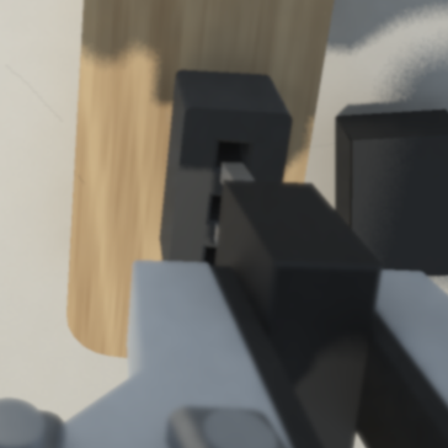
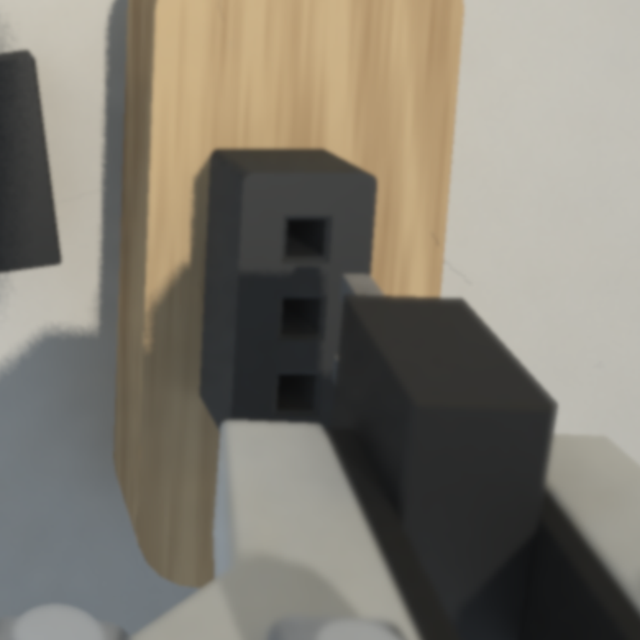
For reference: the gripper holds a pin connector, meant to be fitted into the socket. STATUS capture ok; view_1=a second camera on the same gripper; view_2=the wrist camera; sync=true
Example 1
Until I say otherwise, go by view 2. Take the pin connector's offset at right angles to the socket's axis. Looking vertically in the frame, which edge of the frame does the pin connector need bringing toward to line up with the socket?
The top edge

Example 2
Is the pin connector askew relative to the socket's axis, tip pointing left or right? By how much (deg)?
Right, 5.8°

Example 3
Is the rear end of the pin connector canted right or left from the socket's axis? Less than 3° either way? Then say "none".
Left

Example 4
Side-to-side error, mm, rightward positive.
1 mm

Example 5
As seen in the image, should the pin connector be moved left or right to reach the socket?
Left

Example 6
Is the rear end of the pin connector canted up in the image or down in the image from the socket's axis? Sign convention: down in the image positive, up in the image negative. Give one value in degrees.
5.1

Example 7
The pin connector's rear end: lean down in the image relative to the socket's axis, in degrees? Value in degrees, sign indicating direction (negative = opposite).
5.1
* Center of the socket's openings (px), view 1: (226, 210)
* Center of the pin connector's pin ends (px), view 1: (225, 232)
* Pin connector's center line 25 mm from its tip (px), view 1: (295, 363)
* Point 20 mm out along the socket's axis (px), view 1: (253, 307)
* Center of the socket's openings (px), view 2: (302, 317)
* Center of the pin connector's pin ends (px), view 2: (346, 367)
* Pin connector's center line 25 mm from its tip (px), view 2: (441, 537)
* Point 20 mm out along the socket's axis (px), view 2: (383, 402)
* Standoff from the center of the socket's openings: 8 mm
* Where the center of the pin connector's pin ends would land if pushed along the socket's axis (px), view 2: (315, 335)
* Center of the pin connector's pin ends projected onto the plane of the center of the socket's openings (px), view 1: (216, 197)

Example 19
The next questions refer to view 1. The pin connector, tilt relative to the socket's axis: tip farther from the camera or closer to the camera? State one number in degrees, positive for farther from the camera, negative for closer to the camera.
3.1
